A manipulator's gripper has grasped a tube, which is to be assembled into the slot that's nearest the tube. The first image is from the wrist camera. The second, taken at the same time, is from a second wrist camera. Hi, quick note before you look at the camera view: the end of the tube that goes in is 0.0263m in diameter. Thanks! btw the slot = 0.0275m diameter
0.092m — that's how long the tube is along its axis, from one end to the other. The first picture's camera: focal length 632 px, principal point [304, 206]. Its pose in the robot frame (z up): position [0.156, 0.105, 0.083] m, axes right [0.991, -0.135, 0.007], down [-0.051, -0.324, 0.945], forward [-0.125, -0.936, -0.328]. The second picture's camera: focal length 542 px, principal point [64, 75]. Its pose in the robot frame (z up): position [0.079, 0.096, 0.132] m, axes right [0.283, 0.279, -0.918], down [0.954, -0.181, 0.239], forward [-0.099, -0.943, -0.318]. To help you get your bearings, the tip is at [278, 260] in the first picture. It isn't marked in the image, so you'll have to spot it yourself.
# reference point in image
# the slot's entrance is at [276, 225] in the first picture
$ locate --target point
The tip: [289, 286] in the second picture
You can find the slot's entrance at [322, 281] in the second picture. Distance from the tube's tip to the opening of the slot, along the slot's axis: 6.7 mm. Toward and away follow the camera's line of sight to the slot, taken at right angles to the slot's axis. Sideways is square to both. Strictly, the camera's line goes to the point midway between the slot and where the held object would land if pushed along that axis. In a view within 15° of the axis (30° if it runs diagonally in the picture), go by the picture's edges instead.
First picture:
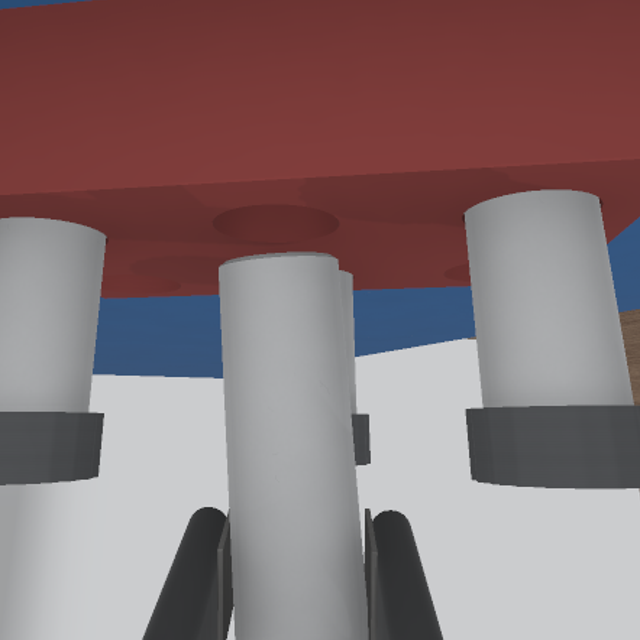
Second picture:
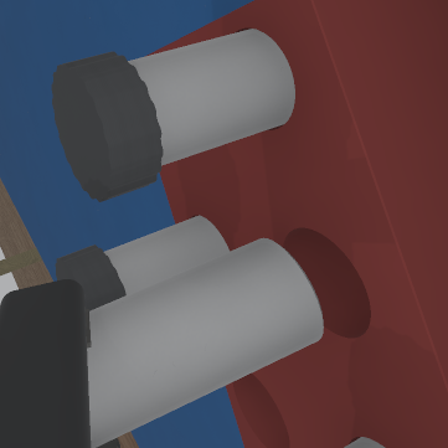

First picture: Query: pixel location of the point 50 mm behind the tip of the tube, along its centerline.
[294, 503]
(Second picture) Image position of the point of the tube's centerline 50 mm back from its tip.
[110, 367]
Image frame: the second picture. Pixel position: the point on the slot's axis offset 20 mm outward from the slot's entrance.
[259, 311]
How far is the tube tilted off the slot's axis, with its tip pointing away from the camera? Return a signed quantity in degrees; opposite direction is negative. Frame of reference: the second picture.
-8
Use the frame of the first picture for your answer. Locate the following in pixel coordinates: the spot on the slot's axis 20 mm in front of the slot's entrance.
[275, 317]
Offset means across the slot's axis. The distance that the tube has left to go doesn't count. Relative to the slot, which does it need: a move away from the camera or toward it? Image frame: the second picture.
toward
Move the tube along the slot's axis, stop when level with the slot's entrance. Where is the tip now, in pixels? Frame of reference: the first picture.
[278, 231]
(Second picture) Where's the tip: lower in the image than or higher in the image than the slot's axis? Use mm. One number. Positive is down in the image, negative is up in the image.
-2
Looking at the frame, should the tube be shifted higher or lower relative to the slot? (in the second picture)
Lower
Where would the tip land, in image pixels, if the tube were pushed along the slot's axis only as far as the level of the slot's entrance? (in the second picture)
[309, 277]
